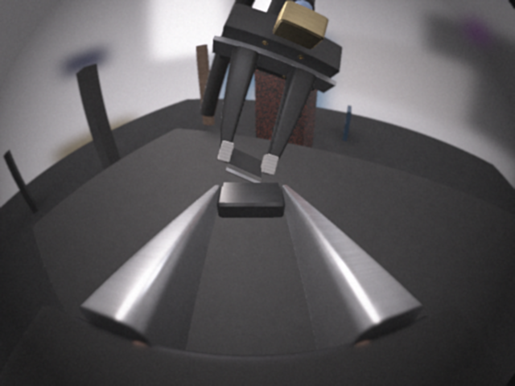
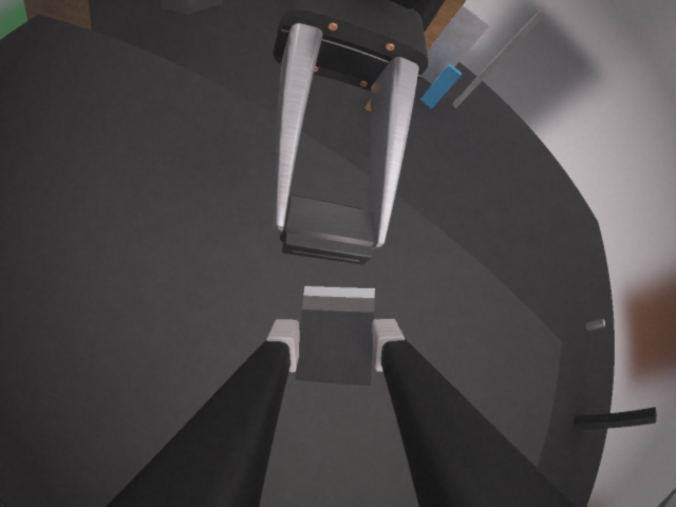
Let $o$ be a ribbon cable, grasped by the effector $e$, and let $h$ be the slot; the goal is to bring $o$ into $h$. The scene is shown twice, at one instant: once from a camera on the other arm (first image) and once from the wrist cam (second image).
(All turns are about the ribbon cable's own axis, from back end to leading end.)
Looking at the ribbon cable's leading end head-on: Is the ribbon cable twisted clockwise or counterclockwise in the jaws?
Clockwise
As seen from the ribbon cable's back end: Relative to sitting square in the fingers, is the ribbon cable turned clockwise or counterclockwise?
Counterclockwise
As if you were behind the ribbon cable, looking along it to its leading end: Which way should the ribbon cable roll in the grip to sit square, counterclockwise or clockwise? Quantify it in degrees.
7.1° clockwise
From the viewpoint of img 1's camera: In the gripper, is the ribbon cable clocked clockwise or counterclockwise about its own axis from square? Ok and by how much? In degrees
7.1° clockwise
